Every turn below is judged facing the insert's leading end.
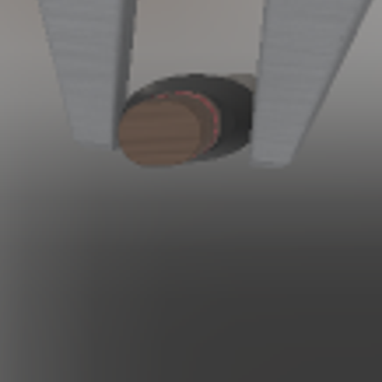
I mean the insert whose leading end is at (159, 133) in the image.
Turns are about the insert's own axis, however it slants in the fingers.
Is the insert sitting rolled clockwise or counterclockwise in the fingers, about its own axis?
counterclockwise
